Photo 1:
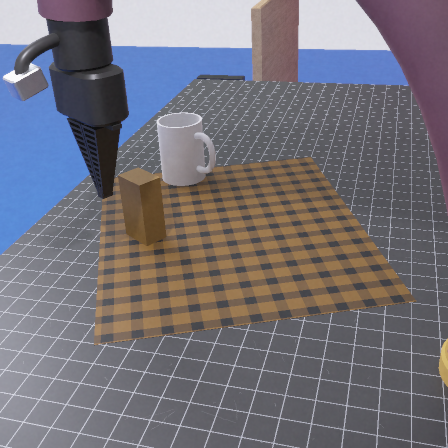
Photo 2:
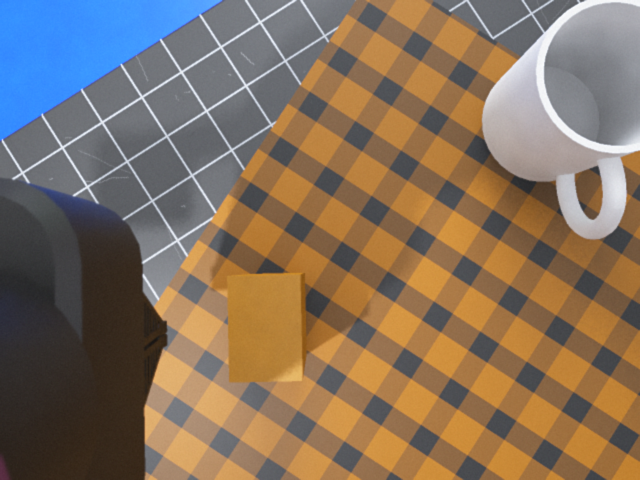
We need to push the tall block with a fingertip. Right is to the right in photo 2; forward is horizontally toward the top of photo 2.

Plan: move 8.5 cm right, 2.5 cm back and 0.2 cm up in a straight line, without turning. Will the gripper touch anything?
Yes
